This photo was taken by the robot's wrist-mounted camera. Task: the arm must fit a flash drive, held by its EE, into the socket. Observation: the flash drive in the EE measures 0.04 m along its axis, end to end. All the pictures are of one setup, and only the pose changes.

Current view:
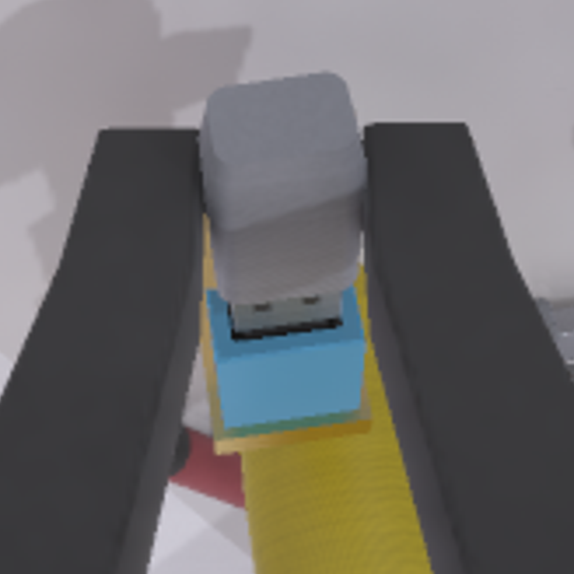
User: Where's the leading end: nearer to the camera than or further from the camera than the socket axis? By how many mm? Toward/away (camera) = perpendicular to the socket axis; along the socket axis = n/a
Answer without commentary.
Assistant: 0.0 mm
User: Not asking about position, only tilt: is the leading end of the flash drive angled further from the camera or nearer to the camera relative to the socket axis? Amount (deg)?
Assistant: 0°
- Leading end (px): (284, 306)
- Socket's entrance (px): (284, 314)
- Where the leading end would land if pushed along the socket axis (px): (284, 314)
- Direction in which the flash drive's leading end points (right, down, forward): [0.08, 0.49, 0.87]
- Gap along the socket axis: 2.1 mm

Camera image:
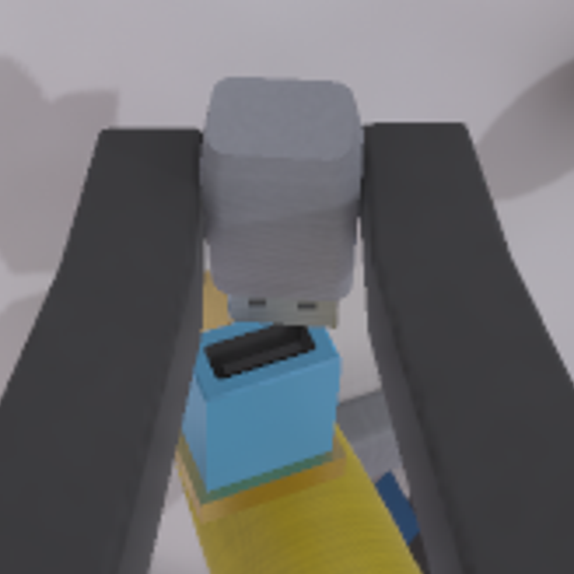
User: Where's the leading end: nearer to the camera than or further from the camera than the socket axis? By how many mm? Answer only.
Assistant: Nearer, 0.4 mm
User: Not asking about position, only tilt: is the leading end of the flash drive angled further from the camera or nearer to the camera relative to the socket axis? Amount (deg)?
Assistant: Further, 11°
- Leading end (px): (284, 306)
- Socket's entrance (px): (259, 348)
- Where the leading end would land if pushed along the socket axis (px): (281, 352)
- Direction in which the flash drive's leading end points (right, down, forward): [0.08, 0.49, 0.87]
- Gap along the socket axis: 9.3 mm

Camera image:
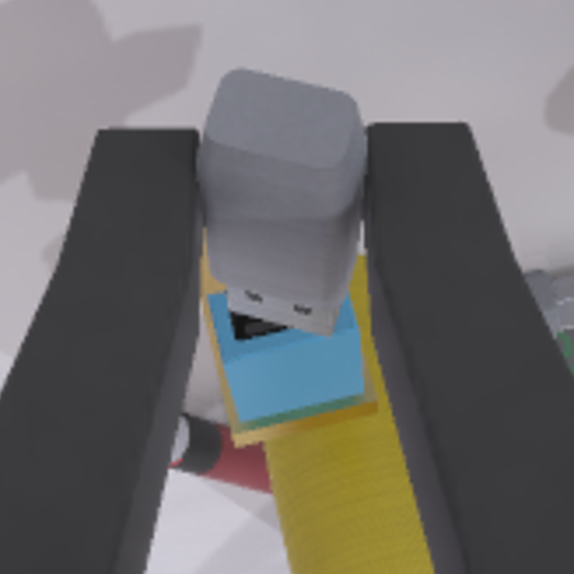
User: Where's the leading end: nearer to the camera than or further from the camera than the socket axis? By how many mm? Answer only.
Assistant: Nearer, 5.3 mm
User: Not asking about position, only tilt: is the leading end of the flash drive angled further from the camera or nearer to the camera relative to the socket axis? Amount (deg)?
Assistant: 0°
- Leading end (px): (284, 306)
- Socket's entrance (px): (281, 311)
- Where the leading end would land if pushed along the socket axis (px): (292, 351)
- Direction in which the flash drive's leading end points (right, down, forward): [0.08, 0.49, 0.87]
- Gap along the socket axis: 13.2 mm

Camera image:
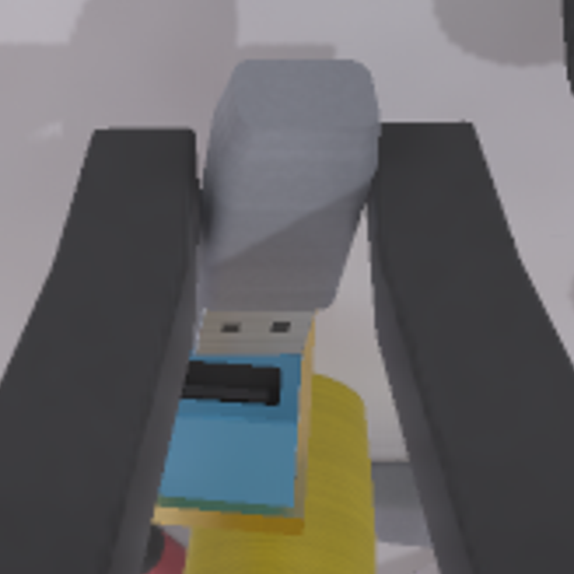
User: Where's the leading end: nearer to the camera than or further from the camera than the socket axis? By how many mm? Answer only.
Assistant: Further, 0.8 mm
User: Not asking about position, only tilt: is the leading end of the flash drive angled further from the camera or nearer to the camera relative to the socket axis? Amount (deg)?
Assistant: Nearer, 1°
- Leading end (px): (246, 338)
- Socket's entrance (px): (225, 382)
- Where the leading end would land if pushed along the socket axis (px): (246, 375)
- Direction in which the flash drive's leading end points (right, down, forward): [-0.08, 0.62, 0.78]
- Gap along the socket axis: 8.2 mm

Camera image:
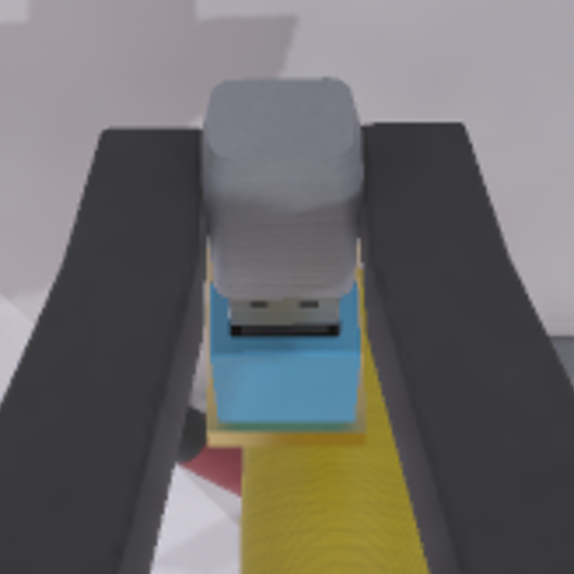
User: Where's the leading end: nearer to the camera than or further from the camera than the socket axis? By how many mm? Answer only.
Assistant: 0.0 mm
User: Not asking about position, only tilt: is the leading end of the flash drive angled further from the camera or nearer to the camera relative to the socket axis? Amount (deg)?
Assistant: 0°
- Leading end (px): (284, 306)
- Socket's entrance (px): (284, 317)
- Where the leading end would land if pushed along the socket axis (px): (284, 317)
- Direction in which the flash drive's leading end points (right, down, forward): [0.08, 0.49, 0.87]
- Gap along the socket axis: 2.8 mm

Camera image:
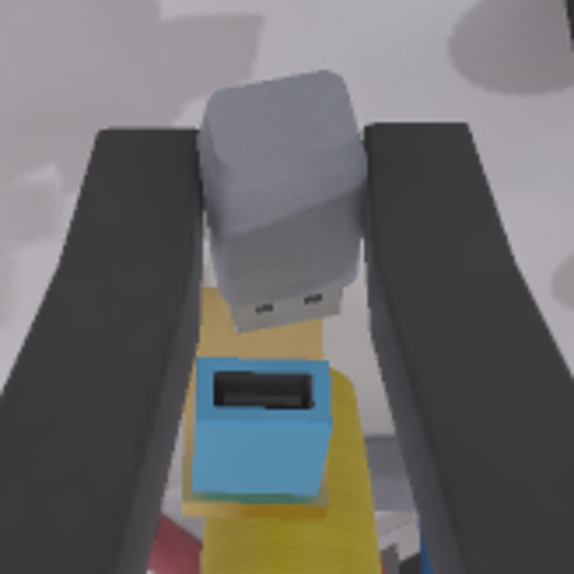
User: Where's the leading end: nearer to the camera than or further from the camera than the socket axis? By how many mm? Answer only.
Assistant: Nearer, 1.1 mm
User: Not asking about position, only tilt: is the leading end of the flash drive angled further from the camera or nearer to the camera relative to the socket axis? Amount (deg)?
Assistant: Further, 6°
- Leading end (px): (284, 306)
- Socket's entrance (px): (263, 390)
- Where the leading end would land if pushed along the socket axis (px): (272, 399)
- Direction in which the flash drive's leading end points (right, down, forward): [0.08, 0.49, 0.87]
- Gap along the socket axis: 23.0 mm

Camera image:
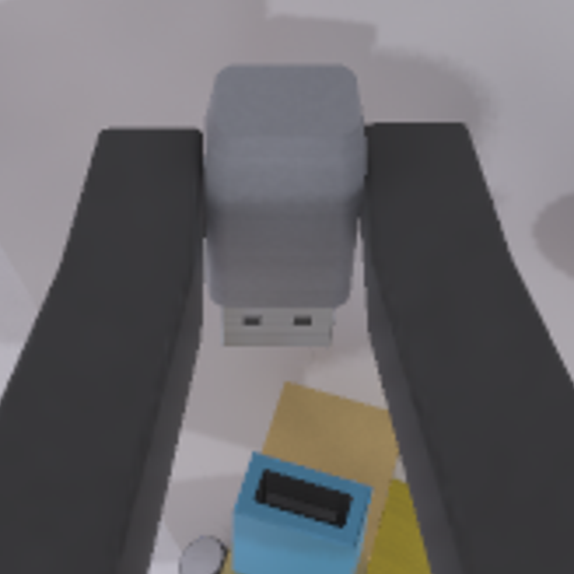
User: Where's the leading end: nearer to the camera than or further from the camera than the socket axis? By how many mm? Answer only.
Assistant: Further, 0.3 mm
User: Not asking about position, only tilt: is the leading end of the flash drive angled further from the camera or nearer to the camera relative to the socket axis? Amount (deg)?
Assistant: 0°
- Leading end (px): (275, 330)
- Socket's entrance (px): (303, 498)
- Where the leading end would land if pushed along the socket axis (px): (268, 493)
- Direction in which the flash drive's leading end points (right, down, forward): [0.04, 0.59, 0.81]
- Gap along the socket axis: 43.4 mm

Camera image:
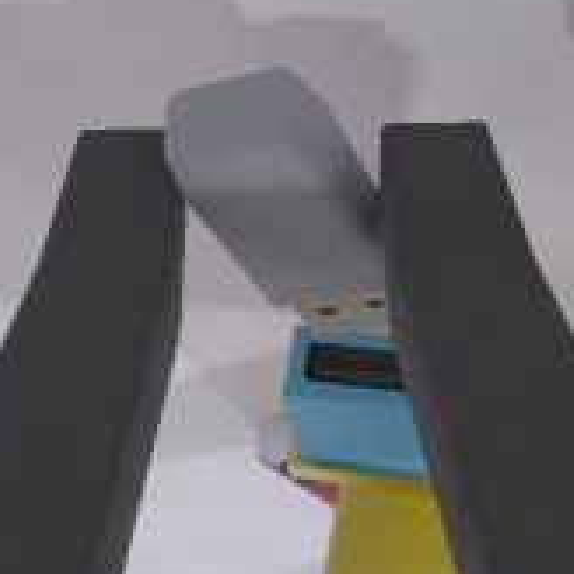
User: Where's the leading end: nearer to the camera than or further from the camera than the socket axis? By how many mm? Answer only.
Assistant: Nearer, 0.3 mm
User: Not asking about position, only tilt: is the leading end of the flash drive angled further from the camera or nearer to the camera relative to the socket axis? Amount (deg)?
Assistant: Nearer, 4°
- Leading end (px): (367, 311)
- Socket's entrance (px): (358, 366)
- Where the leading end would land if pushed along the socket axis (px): (374, 366)
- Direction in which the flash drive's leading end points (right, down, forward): [0.41, 0.50, 0.76]
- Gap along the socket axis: 15.4 mm
